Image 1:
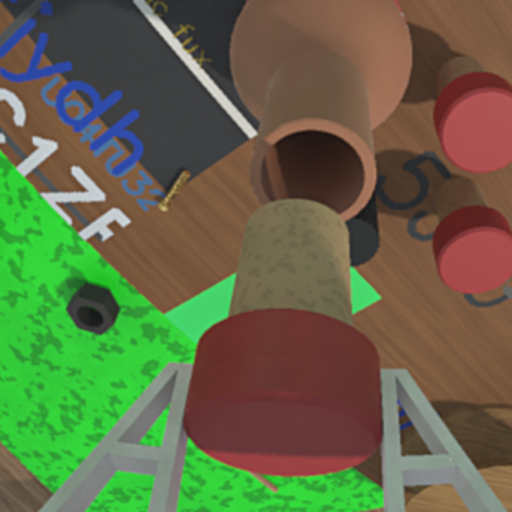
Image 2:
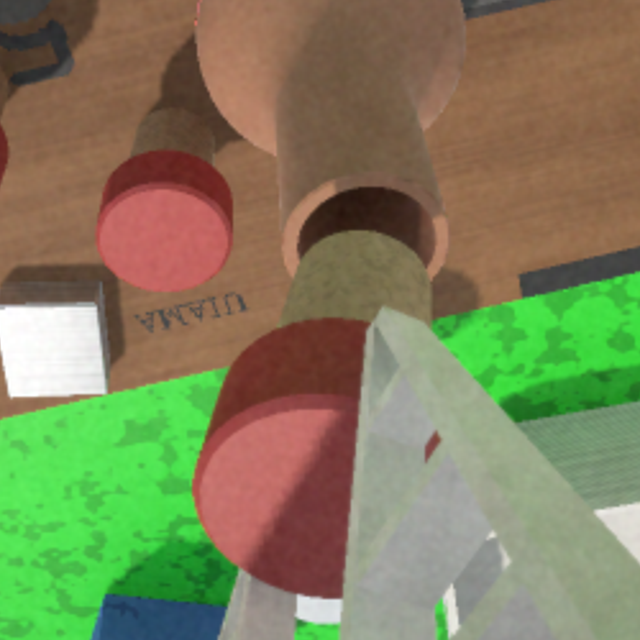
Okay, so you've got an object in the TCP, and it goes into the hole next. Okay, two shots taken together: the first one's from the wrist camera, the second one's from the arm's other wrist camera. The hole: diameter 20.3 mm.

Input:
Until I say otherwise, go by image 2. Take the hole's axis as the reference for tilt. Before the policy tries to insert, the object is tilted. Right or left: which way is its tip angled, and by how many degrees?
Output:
Right, 10 degrees

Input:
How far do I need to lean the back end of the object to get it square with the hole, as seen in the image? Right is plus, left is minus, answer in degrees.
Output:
10°

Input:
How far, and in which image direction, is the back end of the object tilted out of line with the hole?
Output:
10° to the left

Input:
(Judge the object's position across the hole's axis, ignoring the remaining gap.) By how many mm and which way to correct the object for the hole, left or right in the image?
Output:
1.7 mm right

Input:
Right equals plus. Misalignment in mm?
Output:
-1.7 mm

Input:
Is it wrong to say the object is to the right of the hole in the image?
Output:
Yes

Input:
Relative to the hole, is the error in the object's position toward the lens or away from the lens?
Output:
Toward the lens

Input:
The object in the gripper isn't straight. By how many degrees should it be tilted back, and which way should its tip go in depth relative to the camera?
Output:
7°, tip toward the camera

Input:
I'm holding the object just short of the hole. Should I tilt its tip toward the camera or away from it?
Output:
Toward the camera.
